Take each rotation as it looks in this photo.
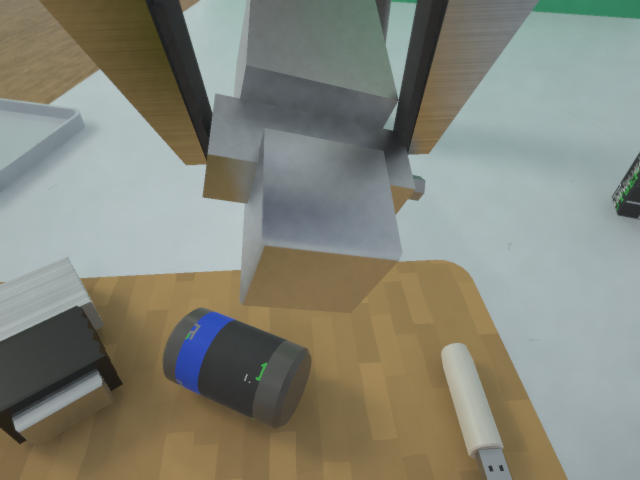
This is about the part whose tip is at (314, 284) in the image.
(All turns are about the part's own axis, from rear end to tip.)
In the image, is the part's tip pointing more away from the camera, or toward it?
toward
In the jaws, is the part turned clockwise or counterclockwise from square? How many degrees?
18° clockwise
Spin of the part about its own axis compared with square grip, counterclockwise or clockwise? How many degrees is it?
18° clockwise
